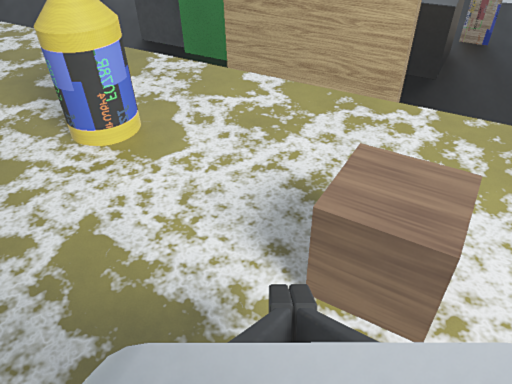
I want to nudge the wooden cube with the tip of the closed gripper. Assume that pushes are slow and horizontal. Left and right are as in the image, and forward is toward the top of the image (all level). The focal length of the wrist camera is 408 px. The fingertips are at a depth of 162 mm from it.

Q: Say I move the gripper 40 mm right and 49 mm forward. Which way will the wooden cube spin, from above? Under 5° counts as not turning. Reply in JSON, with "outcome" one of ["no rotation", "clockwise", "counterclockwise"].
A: {"outcome": "clockwise"}

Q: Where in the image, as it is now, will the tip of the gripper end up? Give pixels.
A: (364, 230)
